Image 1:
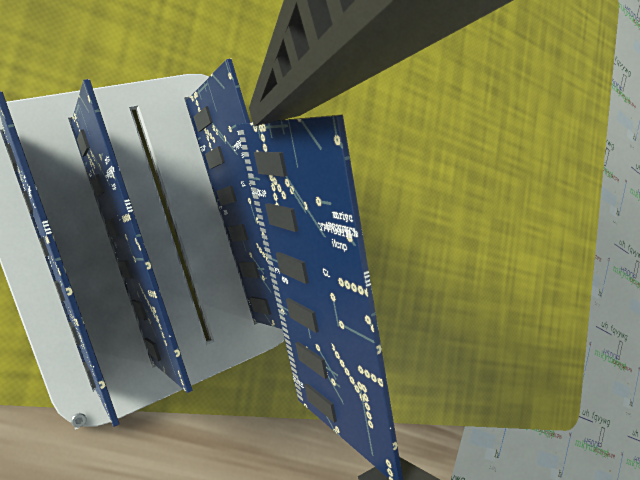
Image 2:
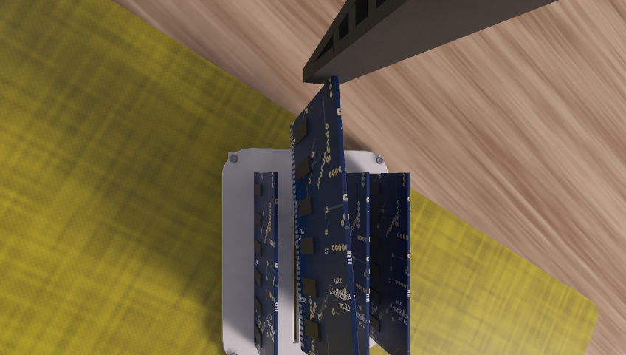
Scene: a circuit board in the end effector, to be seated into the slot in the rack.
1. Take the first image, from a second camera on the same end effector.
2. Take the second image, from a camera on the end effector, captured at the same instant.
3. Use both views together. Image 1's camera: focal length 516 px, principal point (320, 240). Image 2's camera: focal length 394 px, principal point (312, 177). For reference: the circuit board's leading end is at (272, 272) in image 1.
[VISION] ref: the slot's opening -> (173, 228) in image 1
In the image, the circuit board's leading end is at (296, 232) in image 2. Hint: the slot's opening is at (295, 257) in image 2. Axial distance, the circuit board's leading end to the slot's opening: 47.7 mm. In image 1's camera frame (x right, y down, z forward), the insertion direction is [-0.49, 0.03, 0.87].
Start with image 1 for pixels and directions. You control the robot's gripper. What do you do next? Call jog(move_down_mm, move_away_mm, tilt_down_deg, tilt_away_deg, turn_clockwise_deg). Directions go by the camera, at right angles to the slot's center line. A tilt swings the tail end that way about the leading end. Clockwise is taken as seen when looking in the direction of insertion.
jog(-16.3, -17.1, -11, -2, 0)
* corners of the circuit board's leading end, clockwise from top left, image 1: (238, 132), (243, 131), (301, 392), (296, 394)
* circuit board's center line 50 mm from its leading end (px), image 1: (372, 320)
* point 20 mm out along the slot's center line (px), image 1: (187, 225)
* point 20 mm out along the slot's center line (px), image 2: (306, 265)
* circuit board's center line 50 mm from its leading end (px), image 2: (346, 221)
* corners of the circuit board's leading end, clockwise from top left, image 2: (289, 131), (293, 131), (304, 343), (300, 343)
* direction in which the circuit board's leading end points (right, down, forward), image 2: [-0.31, 0.19, 0.93]
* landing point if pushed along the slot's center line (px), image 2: (272, 219)
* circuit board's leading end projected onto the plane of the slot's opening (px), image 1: (220, 269)
